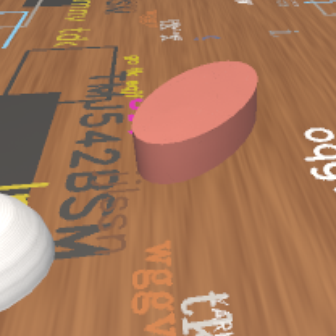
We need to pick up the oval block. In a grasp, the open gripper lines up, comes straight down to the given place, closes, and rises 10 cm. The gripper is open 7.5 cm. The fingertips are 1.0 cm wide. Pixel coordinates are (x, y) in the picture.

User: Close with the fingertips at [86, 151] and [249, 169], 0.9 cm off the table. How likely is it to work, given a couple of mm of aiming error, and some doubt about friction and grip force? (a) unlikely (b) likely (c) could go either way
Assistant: c
